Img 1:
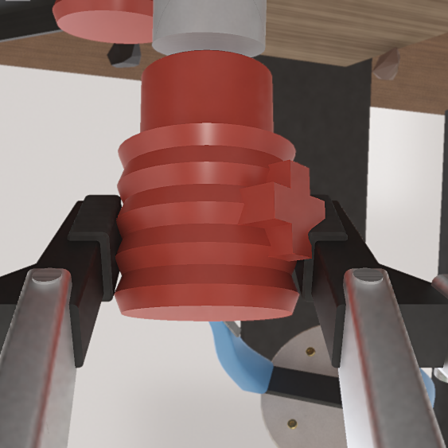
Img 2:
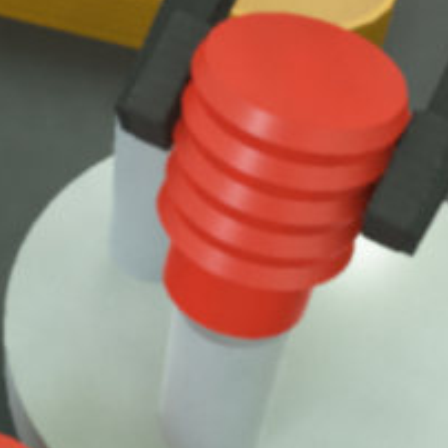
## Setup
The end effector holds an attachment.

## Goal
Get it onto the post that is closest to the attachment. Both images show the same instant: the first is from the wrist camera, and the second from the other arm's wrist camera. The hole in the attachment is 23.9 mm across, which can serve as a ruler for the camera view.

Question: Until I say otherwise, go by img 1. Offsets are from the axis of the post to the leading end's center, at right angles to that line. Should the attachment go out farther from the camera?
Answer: No

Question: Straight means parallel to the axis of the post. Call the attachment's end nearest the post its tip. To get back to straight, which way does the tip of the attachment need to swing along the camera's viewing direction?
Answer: Toward the camera

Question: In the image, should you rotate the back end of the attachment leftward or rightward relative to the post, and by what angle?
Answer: Leftward, 2°

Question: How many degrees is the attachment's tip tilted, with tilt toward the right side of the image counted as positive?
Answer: -2°
